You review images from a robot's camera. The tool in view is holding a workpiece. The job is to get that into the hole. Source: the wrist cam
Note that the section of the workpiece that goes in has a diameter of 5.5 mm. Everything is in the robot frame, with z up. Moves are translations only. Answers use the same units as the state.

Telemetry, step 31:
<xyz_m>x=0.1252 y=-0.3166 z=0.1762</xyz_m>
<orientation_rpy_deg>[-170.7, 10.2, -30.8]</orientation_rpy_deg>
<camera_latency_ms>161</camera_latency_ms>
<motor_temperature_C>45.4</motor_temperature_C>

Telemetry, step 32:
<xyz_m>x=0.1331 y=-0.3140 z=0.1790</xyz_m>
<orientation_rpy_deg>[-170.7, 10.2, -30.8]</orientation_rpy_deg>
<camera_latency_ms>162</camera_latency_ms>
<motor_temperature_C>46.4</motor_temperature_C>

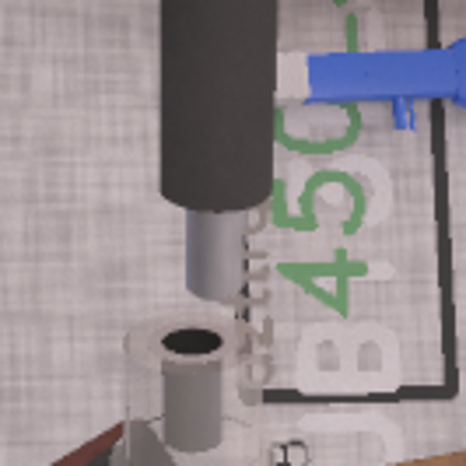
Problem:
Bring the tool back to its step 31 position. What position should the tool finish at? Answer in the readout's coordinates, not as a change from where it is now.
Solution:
x=0.1252 y=-0.3166 z=0.1762
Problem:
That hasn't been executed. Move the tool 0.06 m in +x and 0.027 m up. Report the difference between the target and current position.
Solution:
x=0.0600 y=0.0000 z=0.0270
